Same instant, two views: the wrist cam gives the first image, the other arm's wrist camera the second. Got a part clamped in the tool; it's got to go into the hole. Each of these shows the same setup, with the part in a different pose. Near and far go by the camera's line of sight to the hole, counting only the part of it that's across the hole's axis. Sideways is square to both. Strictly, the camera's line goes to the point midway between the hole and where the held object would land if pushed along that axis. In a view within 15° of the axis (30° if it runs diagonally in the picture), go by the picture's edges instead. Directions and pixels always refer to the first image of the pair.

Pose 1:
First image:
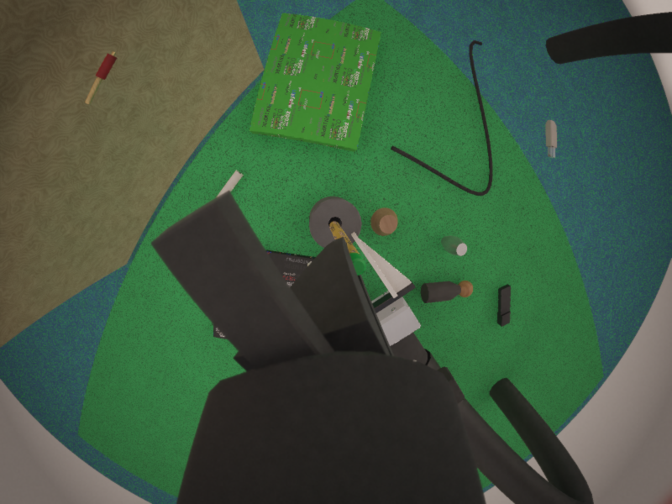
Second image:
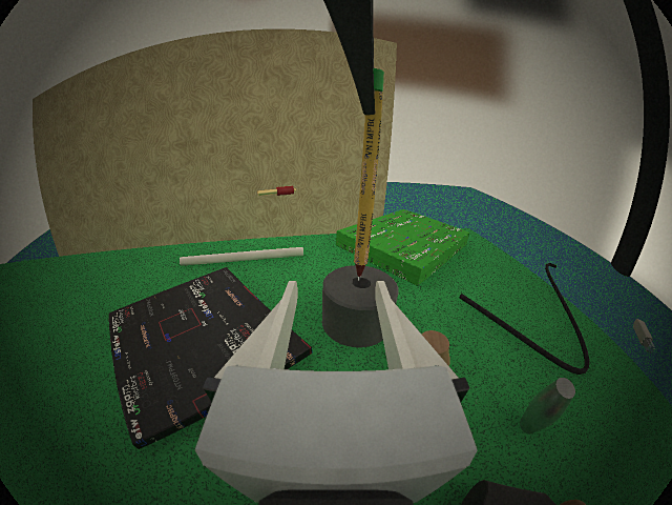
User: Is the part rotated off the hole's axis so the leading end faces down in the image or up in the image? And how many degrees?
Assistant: 0.0 degrees
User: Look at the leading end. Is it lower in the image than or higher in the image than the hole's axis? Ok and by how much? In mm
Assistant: 0 mm
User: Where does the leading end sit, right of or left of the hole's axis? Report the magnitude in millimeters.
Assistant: left, 2 mm
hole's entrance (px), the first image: [335, 223]
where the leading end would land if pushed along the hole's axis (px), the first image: [332, 223]
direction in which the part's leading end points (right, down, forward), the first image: [-0.10, -0.25, 0.96]

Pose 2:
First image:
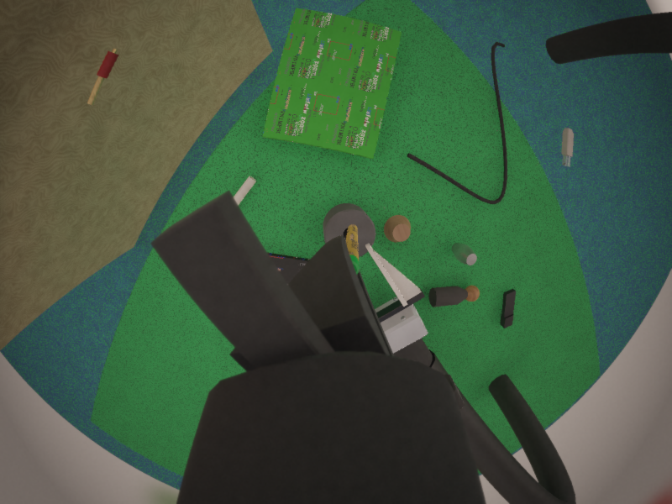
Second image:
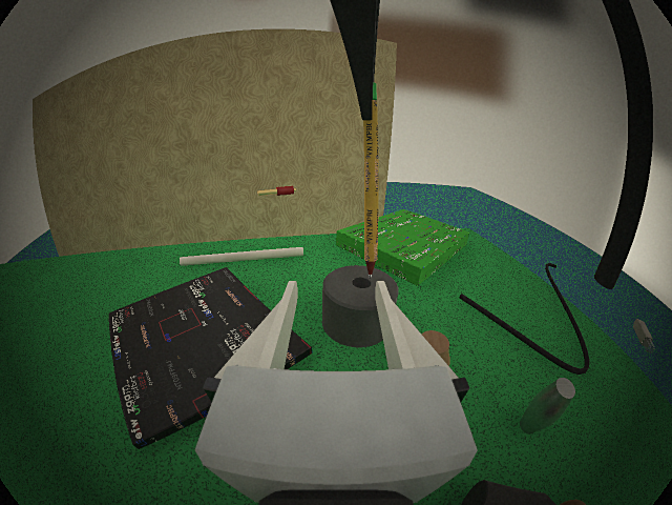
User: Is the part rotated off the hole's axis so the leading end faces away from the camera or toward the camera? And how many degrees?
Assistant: away, 9.2 degrees
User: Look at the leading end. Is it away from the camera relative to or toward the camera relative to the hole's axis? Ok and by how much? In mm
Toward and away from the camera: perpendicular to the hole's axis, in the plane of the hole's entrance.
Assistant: toward, 5 mm
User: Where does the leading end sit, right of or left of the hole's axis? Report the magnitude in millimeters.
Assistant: right, 5 mm
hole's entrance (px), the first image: [349, 233]
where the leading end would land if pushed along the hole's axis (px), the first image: [352, 226]
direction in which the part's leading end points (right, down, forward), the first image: [0.08, -0.24, 0.97]

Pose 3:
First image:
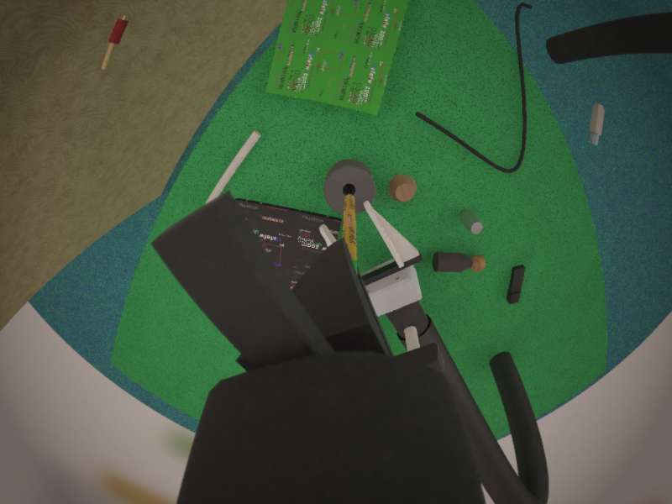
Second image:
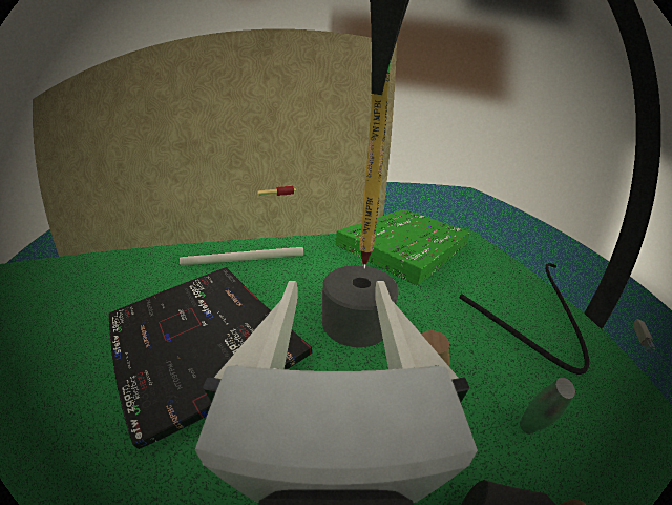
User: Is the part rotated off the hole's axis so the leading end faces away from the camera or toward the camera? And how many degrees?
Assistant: away, 0.1 degrees
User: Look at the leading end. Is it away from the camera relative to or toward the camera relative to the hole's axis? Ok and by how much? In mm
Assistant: 0 mm
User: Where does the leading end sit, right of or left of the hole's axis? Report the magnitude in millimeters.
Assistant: right, 1 mm
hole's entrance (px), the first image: [349, 190]
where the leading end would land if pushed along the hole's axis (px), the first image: [349, 190]
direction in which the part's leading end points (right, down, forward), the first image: [0.06, -0.50, 0.86]
